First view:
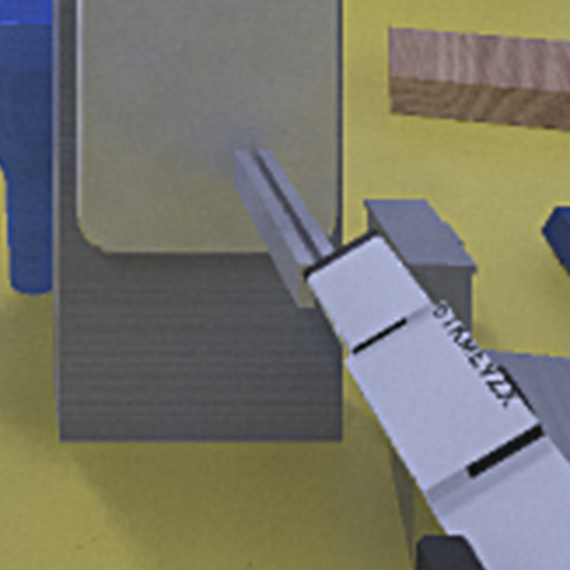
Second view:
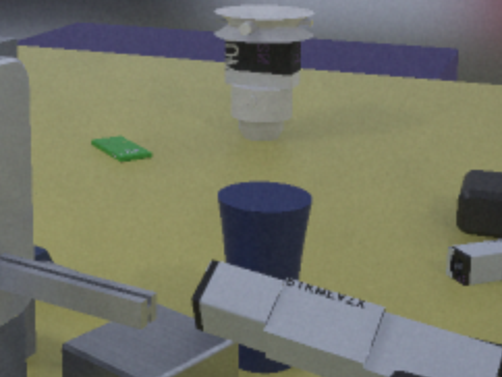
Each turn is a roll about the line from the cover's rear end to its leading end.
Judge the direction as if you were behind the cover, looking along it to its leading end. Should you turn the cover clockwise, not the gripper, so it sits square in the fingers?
Yes

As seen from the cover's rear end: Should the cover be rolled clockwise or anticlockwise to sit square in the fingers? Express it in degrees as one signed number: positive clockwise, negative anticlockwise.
29.2

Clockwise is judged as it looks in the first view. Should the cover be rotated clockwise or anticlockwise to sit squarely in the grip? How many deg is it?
Clockwise, 29.2 degrees
